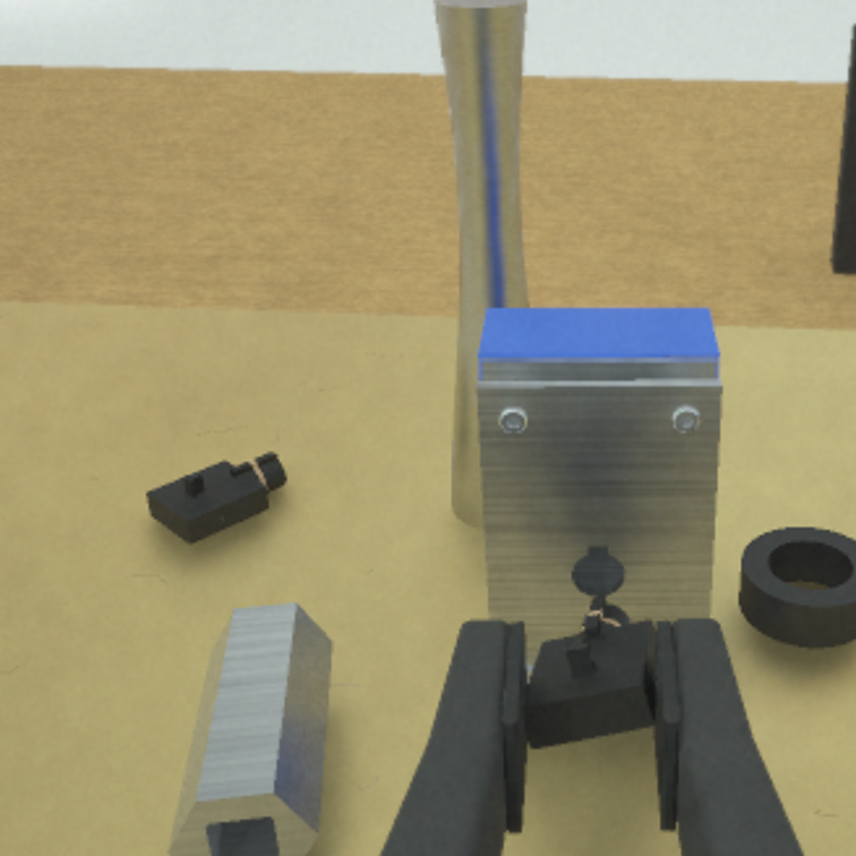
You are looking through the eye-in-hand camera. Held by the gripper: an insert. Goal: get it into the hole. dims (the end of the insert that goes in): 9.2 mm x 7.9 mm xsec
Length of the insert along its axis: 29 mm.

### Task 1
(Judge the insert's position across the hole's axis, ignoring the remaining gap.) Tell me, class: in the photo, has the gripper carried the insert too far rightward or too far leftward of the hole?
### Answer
It has carried it too far rightward.

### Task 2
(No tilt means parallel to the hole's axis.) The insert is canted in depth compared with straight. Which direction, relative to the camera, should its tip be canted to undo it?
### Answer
Toward the camera

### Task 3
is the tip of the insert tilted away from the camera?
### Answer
yes

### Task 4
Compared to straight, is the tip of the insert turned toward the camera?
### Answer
No

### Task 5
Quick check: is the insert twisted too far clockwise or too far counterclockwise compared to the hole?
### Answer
counterclockwise

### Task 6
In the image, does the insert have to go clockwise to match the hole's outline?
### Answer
Yes.

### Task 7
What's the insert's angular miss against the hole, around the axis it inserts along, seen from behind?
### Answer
16 degrees counterclockwise

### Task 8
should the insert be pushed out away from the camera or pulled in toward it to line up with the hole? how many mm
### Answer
pulled in toward the camera, 4.1 mm

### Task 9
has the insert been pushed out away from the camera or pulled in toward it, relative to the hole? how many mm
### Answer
pushed out away from the camera, 4.1 mm

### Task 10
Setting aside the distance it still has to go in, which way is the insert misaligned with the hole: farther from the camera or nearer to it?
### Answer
Farther

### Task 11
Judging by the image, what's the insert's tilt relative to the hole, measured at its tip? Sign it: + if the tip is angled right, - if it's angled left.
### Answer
7°
